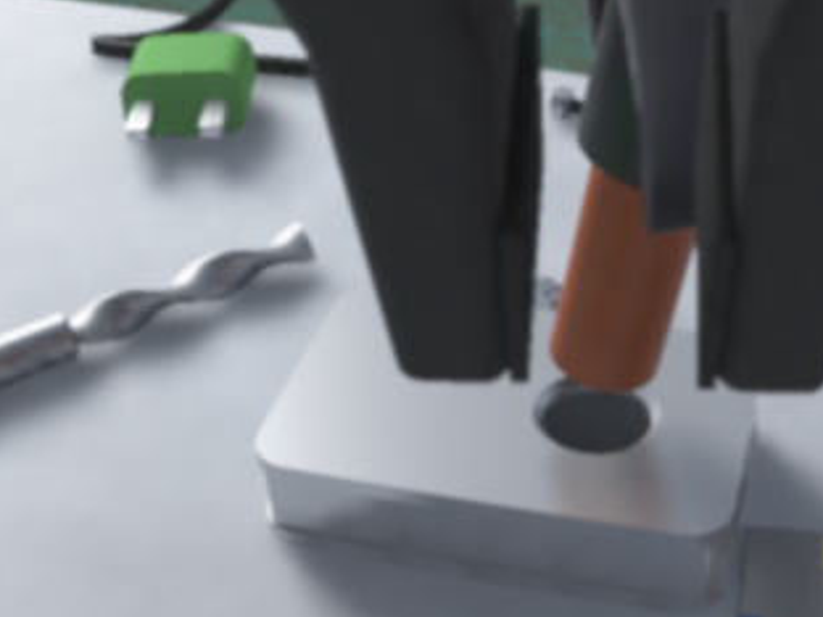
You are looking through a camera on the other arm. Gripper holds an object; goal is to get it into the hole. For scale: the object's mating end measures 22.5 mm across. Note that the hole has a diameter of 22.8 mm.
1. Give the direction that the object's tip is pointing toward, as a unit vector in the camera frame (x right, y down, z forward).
[-0.18, 0.82, 0.55]
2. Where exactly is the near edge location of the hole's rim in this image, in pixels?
[595, 448]
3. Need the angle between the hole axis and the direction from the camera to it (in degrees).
50 deg
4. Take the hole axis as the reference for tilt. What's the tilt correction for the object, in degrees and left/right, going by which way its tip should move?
11° right
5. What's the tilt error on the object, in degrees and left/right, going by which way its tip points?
11° left
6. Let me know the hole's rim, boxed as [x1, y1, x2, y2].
[541, 377, 652, 448]
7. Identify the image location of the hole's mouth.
[596, 411]
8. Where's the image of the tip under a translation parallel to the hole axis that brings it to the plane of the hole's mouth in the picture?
[602, 409]
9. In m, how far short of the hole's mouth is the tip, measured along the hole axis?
0.0141 m
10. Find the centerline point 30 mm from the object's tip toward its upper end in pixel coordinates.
[636, 232]
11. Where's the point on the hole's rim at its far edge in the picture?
[597, 376]
